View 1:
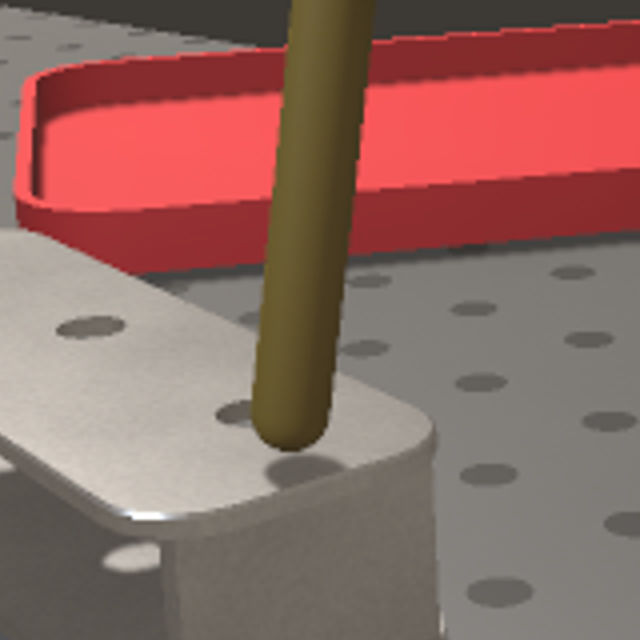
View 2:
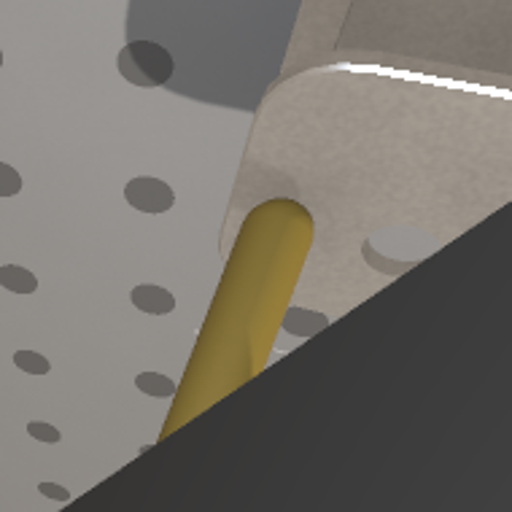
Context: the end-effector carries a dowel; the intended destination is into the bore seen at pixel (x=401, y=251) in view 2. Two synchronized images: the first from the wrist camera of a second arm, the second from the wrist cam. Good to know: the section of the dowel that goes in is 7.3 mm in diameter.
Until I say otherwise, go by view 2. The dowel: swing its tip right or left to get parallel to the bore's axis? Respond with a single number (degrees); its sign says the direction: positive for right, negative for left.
-1
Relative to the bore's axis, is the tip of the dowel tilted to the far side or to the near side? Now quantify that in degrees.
Near side, 11 degrees
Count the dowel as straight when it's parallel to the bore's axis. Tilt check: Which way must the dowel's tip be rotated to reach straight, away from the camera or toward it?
The tip must be rotated 11° away from the camera.
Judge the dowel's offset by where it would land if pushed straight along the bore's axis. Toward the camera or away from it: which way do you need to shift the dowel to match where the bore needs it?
Away
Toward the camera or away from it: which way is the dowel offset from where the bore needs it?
Toward
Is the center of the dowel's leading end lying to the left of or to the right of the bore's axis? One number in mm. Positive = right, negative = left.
-12.2
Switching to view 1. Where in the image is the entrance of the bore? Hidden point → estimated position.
(254, 412)
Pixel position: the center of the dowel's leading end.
(286, 449)
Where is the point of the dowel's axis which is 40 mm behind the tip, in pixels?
(333, 10)
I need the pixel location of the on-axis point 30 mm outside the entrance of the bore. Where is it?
(231, 110)
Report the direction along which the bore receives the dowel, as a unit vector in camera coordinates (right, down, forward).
[0.04, 0.94, 0.34]
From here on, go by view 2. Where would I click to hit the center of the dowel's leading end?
(287, 204)
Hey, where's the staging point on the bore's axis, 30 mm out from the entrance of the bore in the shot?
(324, 485)
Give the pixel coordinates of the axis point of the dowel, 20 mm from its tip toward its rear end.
(222, 372)
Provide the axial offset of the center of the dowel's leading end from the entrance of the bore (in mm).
1.0 mm
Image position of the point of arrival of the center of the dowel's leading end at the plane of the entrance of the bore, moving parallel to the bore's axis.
(290, 197)
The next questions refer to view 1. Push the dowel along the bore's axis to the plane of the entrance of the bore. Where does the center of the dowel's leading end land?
(287, 460)
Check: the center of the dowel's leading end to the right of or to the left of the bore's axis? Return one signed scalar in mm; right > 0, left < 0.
+2.7
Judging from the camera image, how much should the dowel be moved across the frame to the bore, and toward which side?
2.7 mm toward the left
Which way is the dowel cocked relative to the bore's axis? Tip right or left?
Left
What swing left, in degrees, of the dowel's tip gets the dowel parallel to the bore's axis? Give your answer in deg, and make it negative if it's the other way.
-10
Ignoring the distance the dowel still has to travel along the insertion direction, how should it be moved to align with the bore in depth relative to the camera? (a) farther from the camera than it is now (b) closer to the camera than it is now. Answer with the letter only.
a
